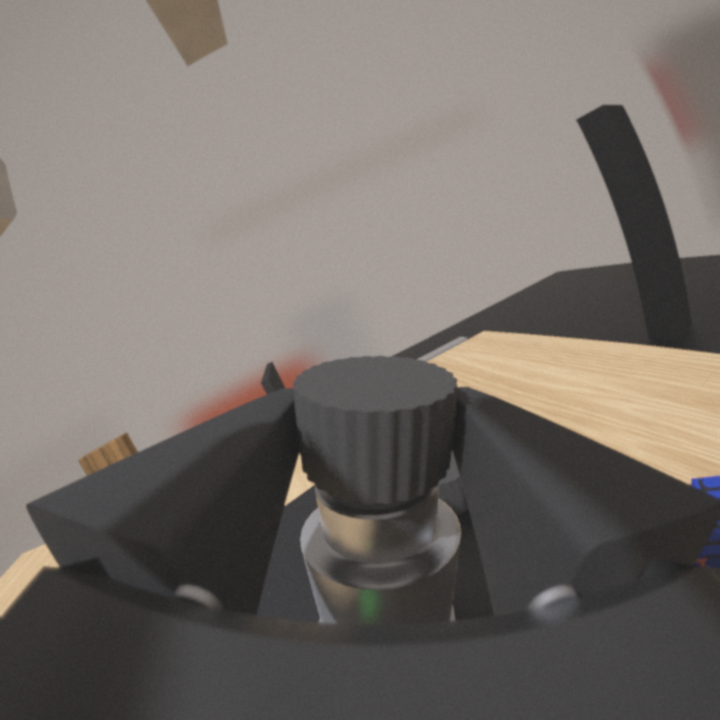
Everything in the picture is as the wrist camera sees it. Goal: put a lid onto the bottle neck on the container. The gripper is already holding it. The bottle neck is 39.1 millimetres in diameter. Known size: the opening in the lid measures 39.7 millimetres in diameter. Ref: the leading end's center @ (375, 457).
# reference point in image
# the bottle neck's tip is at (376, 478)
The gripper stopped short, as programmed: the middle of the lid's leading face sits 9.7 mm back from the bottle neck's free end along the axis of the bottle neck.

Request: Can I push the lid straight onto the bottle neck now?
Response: No. Tilt the lid's tail end 4 degrees left and 3 degrees away from the camera, pivoting on its leading end. Move the lid 3.4 mm away from the camera. Then push it straight on.
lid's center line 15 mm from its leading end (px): (375, 411)
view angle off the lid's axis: 58 degrees
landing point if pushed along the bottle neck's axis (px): (377, 484)
